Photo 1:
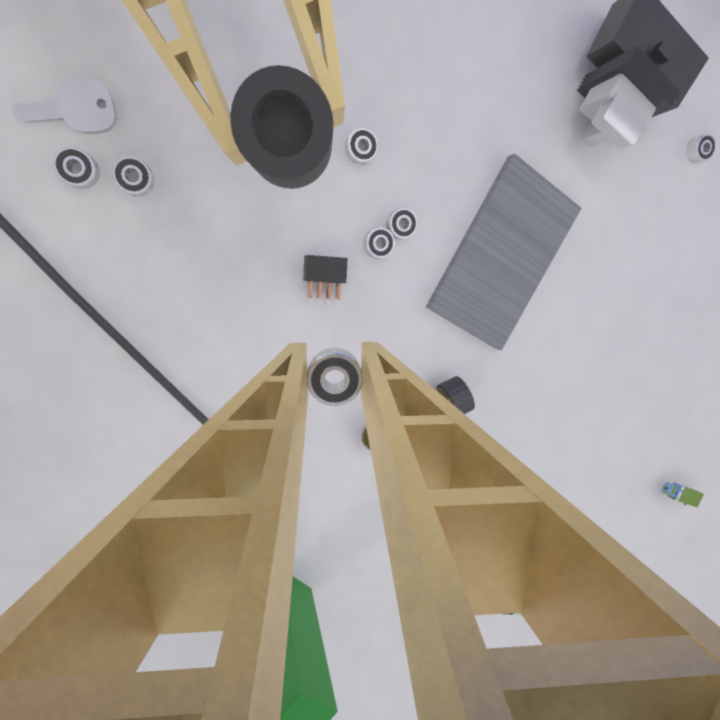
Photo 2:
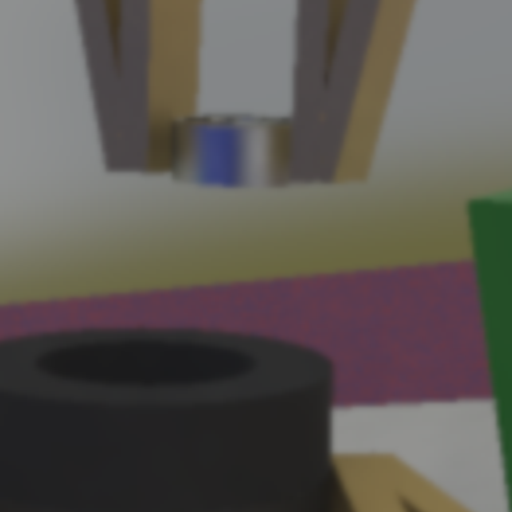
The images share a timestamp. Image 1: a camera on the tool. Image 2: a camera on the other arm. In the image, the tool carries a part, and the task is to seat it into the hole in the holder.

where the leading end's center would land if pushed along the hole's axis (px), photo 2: (242,238)
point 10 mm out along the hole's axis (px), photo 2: (146,228)

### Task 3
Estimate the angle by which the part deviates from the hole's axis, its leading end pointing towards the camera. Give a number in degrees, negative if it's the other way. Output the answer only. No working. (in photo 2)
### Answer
0

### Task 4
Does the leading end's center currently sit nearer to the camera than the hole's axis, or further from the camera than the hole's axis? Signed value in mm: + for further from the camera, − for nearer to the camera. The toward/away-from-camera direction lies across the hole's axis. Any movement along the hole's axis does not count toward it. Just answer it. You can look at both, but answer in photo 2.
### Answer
71.1
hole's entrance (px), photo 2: (146,361)
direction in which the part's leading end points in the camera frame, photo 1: [-0.08, -0.27, 0.96]

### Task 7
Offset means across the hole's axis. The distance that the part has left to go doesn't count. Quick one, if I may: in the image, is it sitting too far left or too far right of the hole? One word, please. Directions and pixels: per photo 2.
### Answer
right

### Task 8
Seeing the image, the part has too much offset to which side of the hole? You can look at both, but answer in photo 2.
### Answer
The right
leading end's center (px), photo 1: (334,373)
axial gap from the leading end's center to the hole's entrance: 6.7 mm
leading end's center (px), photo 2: (243,179)
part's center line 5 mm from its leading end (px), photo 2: (244,135)
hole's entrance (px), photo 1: (282,123)
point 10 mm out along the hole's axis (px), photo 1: (278,113)
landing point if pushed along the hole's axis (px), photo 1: (333,367)

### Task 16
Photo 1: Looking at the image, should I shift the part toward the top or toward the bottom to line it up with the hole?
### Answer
Shift it toward the top of the image.
